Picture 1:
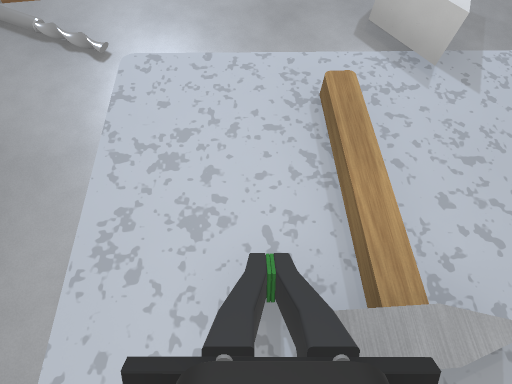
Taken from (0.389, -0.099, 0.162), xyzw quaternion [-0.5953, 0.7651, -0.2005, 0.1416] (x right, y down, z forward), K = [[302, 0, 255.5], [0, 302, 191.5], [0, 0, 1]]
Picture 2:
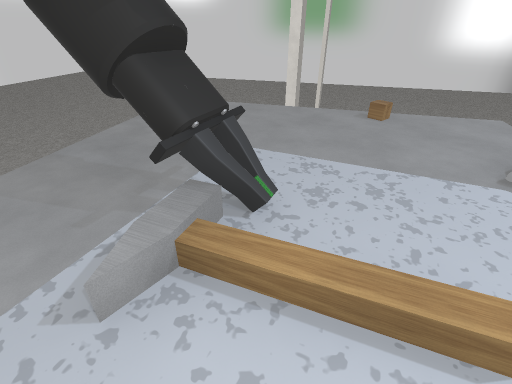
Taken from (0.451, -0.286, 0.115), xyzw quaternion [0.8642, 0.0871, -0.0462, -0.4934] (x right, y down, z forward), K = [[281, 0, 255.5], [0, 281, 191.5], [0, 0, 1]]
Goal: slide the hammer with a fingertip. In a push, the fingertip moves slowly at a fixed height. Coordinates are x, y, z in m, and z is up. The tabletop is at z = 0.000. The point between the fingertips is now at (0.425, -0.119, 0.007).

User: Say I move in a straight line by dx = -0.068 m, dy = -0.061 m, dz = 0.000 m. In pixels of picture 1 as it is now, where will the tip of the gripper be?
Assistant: (444, 383)

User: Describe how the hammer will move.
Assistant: It slides, and turns counterclockwise by about 70° (seen from above).

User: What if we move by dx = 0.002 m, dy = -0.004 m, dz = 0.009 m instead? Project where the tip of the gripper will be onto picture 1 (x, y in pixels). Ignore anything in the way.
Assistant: (275, 255)

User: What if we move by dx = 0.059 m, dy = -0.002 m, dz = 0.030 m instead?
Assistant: (244, 140)
